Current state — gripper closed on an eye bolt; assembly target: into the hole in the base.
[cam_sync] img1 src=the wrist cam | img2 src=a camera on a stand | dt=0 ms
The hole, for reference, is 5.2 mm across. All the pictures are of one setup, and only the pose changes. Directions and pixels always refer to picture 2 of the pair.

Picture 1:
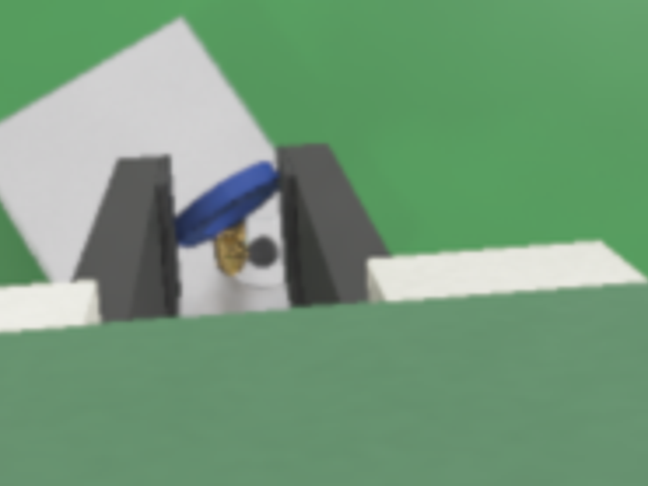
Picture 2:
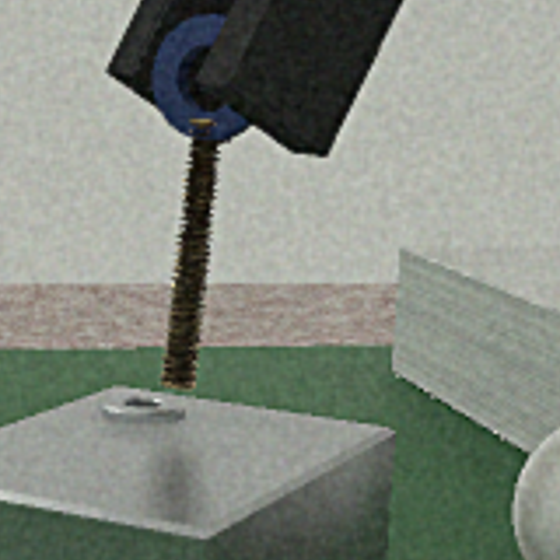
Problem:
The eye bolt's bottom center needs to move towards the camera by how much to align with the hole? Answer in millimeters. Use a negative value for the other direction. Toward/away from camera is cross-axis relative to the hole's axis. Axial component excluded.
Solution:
-3
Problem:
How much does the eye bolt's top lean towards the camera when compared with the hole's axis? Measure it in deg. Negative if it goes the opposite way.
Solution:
-3
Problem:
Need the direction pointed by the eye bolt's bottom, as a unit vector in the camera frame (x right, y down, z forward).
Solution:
[-0.11, 0.98, 0.17]

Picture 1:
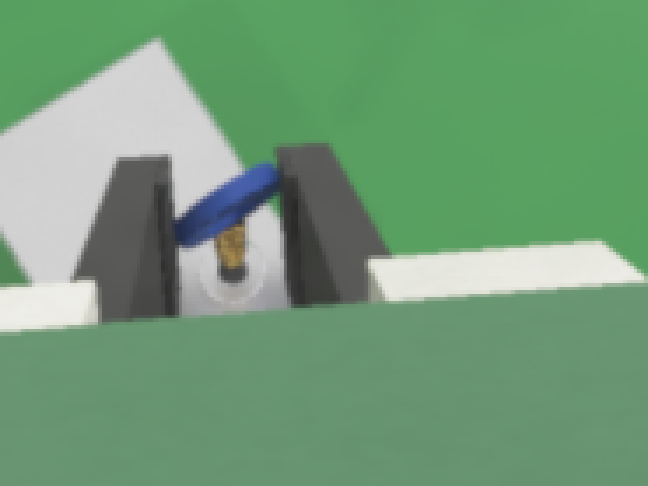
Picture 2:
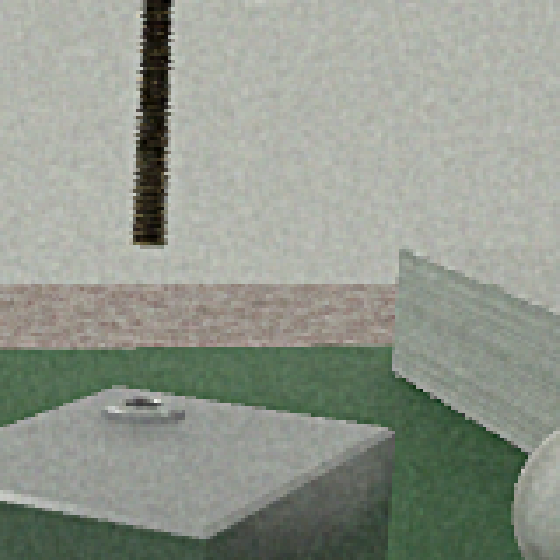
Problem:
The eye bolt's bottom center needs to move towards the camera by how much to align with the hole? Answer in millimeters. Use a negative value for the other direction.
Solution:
0
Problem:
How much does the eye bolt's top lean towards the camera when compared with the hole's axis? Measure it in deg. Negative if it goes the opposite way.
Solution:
0
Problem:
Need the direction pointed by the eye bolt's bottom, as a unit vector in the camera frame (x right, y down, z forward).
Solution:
[-0.04, 0.97, 0.22]

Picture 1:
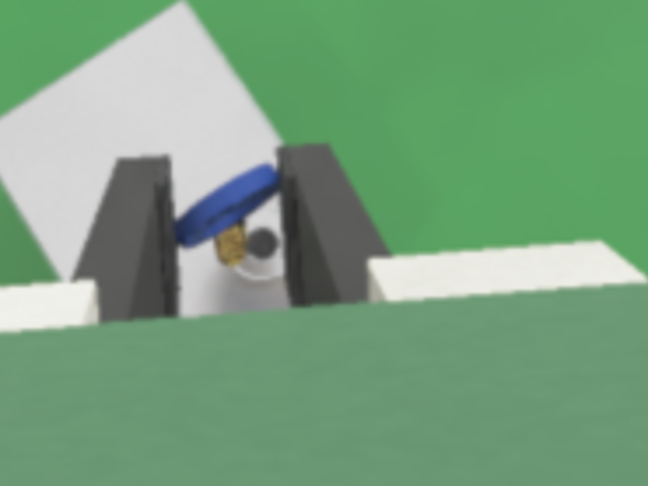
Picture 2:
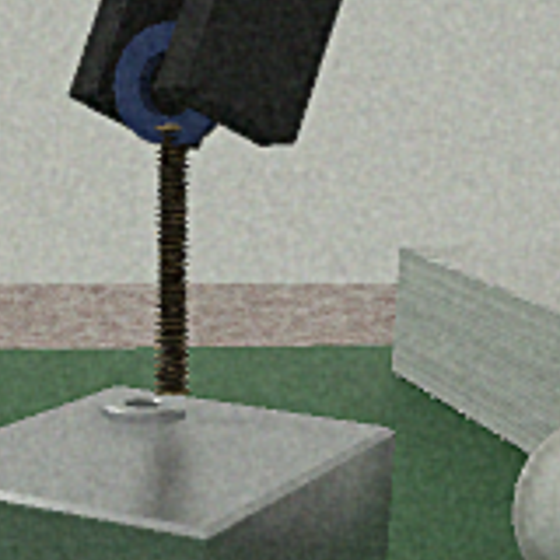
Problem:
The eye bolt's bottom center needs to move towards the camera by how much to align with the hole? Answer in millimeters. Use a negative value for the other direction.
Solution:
-3
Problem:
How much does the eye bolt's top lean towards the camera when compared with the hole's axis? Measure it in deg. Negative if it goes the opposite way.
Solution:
-7
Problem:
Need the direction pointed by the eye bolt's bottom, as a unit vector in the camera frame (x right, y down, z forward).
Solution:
[0.00, 0.99, 0.10]

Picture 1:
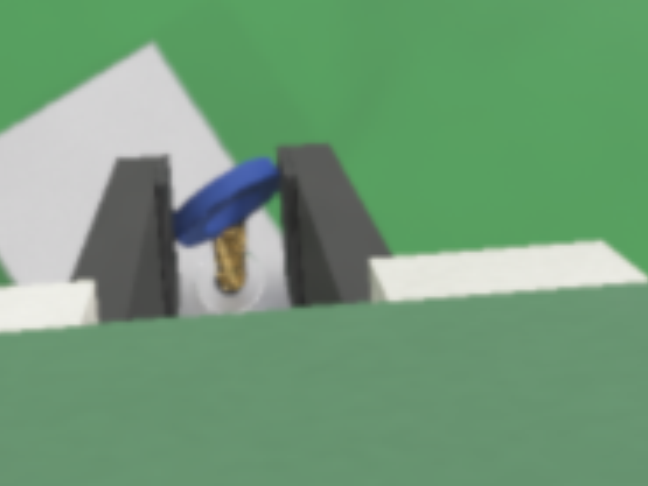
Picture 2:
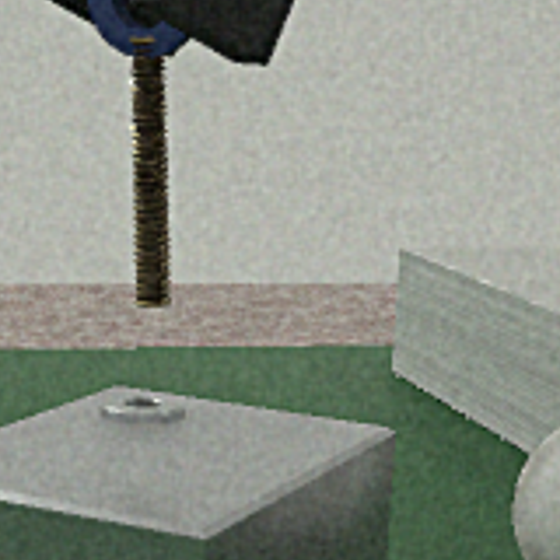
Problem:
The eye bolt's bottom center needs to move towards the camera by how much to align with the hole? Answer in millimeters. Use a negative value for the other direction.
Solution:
1
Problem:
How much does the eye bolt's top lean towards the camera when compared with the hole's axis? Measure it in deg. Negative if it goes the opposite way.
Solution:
2
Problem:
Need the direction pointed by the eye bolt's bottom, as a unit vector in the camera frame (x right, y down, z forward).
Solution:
[0.02, 0.97, 0.26]
